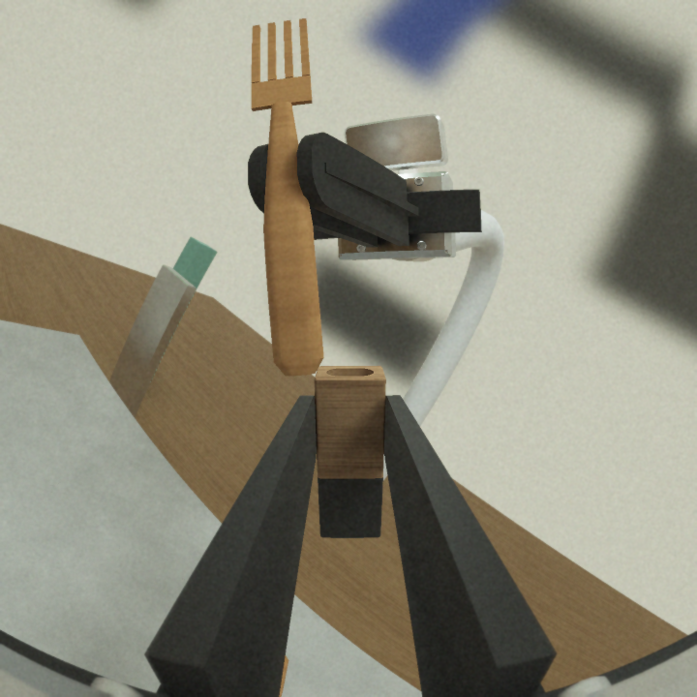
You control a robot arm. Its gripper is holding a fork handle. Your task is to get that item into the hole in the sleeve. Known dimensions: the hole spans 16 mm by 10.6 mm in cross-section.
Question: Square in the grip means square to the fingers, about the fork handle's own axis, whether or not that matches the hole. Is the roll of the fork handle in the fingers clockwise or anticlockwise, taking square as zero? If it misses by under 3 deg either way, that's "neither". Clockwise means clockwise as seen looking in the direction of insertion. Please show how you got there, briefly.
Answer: Across its leading end, its midline runs from (285, 375) to (315, 373)
Square in the fingers, that would run from (287, 375) to (313, 373)
So it's rolled about 21° anticlockwise
Final answer: Anticlockwise
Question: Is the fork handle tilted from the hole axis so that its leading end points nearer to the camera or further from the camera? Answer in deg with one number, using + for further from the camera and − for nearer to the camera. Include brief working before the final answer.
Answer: If it were straight, the fork handle would be seen about 75° from end-on
It's seen about 84° from end-on
Its rear end leans 84 - 75 = 9° further from the camera, so its leading end points nearer to the camera
Final answer: -9
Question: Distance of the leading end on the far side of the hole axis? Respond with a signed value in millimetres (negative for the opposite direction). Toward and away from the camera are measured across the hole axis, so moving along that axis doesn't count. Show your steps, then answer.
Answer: Leading end at (300, 374), hole at (350, 372)
Gap along the axis ≈ 6.3 mm
Pushed straight in, it lands at (301, 396)
Its miss has a component of 23.7 px nearer to the camera
Scale that way ≈ 0.93 px/mm
Offset = 23.7 / 0.93 = 25.5 mm
Final answer: -25.5
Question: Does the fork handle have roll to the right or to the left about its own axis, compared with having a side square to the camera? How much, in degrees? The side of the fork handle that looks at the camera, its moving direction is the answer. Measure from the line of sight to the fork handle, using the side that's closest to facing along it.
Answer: 8 deg left
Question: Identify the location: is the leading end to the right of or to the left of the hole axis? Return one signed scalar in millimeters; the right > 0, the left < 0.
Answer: -14.9
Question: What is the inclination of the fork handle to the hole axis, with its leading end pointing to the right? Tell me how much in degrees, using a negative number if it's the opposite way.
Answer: 4
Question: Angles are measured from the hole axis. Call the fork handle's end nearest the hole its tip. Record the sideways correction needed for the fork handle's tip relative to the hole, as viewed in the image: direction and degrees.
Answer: Left, 4°
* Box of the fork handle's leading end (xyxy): [285, 372, 315, 376]
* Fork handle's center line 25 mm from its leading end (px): (291, 281)
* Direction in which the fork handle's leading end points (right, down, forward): [0.09, 1.00, 0.04]
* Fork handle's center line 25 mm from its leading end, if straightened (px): (297, 280)
